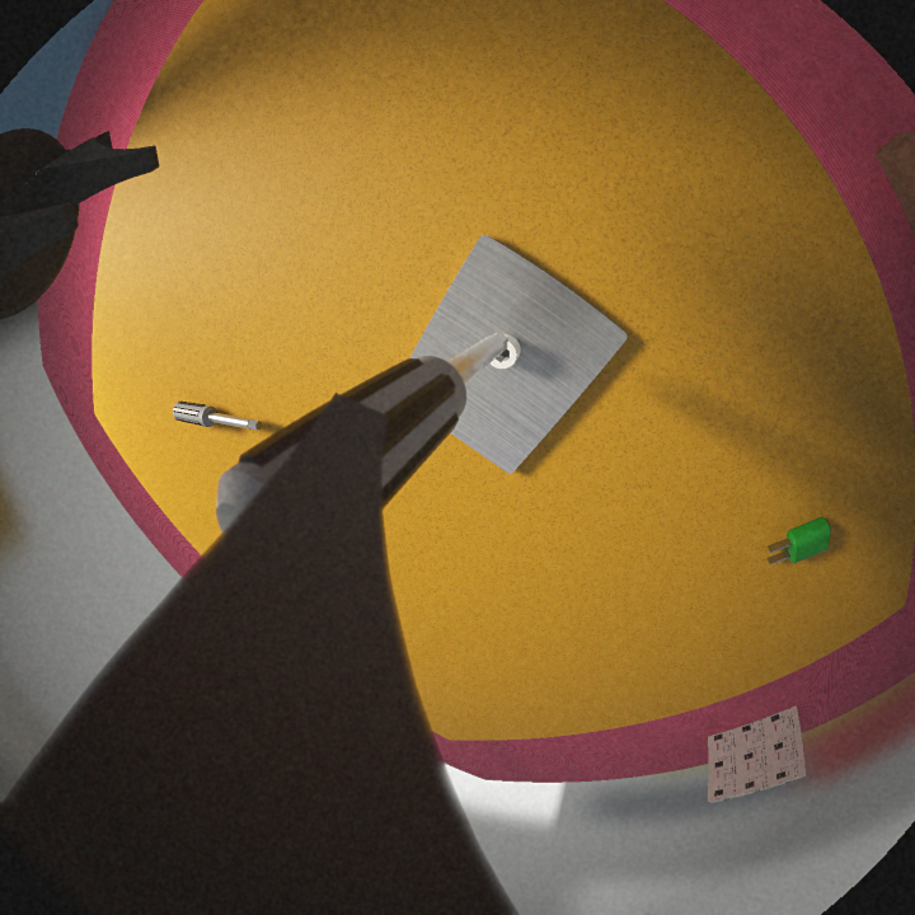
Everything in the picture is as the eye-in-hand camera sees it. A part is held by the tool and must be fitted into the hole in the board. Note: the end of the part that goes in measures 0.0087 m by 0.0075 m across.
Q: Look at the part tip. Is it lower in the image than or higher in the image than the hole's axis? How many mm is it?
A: Higher, 11.0 mm
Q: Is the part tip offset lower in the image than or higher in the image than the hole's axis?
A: Higher
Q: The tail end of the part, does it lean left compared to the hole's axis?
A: Yes
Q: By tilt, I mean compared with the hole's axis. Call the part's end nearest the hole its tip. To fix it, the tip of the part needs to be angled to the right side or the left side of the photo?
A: It needs to be angled to the left side.
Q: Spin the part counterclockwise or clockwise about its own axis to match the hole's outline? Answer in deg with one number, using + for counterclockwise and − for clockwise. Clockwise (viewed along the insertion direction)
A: 1
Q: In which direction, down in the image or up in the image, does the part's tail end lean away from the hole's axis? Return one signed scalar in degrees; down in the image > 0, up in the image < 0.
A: -1
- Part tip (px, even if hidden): (499, 341)
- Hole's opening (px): (501, 354)
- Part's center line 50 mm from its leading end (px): (458, 371)
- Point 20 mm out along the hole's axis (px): (492, 365)
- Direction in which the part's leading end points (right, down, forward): [0.35, -0.46, 0.82]
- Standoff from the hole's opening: 20.7 mm
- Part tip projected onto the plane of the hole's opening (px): (507, 332)
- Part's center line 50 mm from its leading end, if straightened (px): (466, 376)
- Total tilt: 3°
